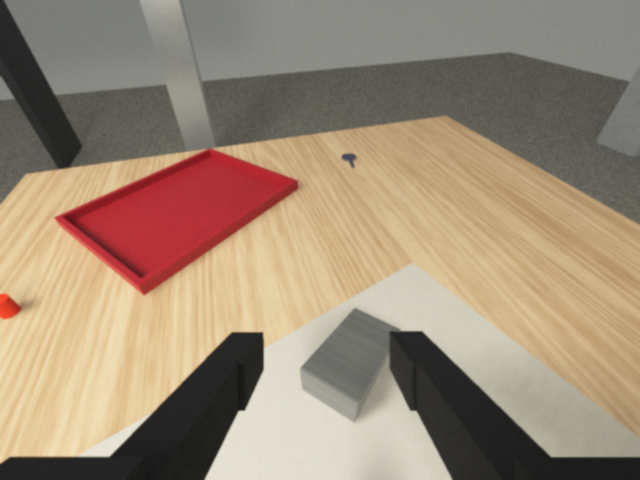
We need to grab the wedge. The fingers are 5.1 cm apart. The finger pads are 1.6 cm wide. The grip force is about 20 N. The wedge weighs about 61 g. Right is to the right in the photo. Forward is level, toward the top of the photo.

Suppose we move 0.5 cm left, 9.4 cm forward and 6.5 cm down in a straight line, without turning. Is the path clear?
Yes
